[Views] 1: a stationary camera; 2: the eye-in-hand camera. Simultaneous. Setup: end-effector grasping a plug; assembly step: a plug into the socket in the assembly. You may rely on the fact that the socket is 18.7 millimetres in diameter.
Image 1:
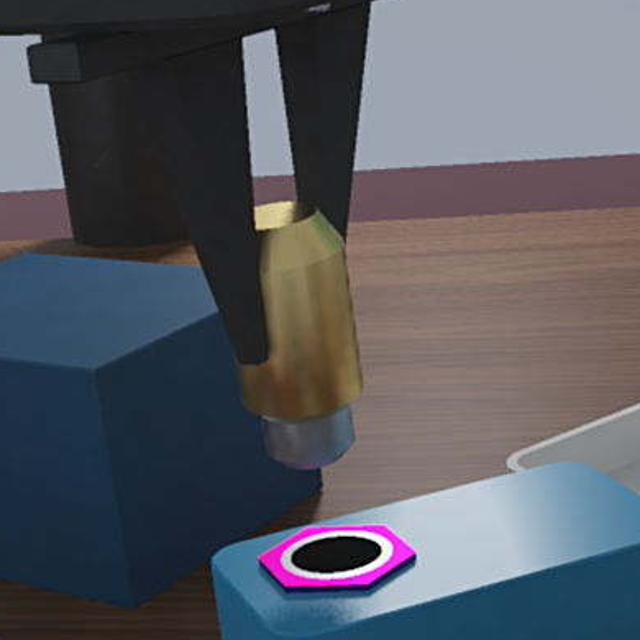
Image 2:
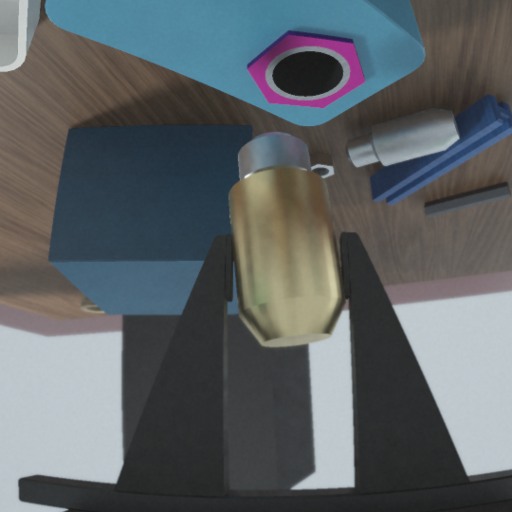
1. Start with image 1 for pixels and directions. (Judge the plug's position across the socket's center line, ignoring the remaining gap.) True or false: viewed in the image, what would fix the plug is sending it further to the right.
True
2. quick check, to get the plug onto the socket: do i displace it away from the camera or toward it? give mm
toward the camera, 13.0 mm
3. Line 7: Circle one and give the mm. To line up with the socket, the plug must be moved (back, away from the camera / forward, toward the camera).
Forward, toward the camera, 13.0 mm
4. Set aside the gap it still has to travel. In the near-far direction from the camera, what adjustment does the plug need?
Move it nearer the camera.
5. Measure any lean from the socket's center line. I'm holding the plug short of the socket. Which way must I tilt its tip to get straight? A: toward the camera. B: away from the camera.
A
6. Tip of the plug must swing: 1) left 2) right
1
